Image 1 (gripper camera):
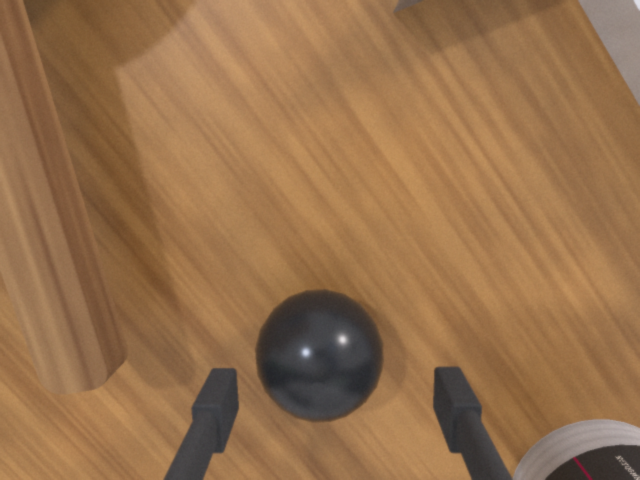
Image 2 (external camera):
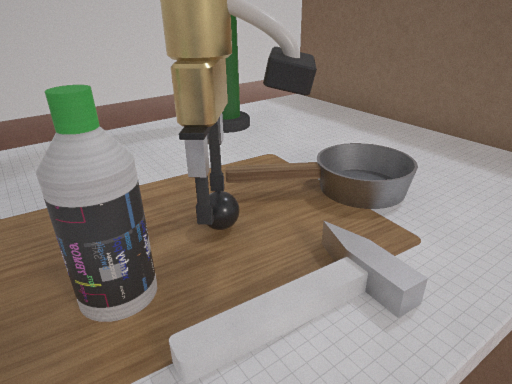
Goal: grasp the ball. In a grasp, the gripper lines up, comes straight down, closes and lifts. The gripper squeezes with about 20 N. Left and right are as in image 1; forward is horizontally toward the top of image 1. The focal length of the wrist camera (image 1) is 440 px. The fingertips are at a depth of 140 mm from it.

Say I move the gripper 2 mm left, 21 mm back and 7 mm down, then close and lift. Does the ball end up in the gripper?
No

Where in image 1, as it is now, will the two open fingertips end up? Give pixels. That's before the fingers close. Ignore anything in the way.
(237, 431) and (418, 431)

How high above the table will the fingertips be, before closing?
24 mm

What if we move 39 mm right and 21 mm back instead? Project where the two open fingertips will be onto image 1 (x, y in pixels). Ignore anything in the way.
(357, 448) and (549, 448)

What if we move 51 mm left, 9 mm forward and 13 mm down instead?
(99, 343) and (276, 342)

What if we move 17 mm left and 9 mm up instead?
(175, 405) and (382, 404)

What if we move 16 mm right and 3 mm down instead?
(287, 384) and (480, 383)

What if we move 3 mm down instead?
(240, 383) and (430, 382)

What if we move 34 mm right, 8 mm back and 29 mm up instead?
(346, 479) and (590, 479)
